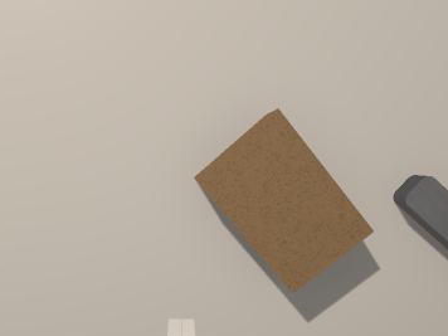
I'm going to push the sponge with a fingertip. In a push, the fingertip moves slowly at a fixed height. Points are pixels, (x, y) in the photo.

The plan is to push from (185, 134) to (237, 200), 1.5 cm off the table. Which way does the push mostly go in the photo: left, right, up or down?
down

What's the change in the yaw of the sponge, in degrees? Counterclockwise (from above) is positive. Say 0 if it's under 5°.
16
